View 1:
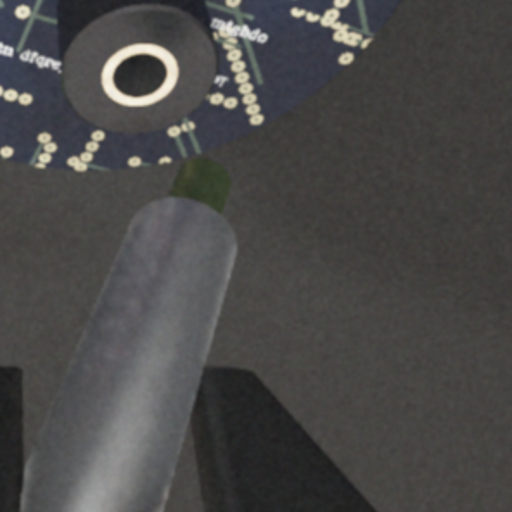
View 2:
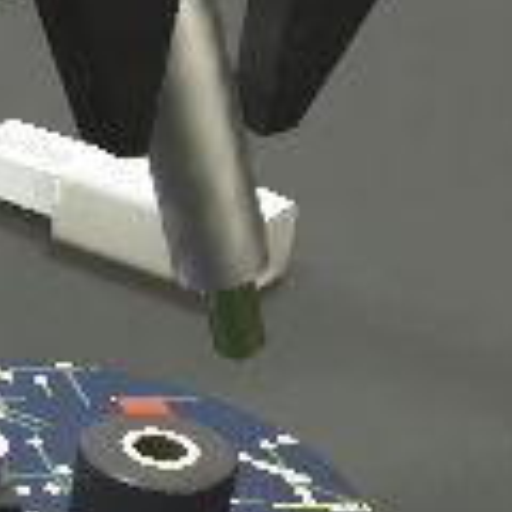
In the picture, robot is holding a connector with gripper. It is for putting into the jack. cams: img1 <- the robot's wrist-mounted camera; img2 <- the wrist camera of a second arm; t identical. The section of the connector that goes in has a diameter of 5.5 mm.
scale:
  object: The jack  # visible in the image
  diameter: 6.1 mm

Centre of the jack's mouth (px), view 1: (139, 75)
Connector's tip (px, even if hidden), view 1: (205, 176)
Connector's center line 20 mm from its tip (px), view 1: (159, 304)
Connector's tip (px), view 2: (241, 349)
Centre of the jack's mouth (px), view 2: (160, 448)
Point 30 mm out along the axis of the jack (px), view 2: (207, 195)
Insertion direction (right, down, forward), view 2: [-0.07, 0.86, 0.51]
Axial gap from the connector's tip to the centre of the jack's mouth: 13 mm
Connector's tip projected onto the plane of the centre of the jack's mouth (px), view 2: (221, 451)
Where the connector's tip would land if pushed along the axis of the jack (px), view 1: (188, 99)
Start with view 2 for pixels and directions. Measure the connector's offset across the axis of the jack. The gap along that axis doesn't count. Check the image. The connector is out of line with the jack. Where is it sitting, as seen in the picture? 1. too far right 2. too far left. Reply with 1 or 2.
1
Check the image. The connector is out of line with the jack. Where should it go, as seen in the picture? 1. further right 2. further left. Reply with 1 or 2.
2
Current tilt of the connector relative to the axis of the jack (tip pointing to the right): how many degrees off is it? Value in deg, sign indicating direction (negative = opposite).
19
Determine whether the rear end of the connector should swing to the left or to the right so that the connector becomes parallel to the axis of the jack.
Right
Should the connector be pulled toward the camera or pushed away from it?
pulled
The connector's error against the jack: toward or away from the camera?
Away
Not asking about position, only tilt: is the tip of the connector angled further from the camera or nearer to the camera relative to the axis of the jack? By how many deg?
10 degrees further
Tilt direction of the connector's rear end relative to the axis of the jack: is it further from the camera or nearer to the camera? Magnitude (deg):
10 degrees nearer
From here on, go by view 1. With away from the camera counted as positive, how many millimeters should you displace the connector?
-5 mm
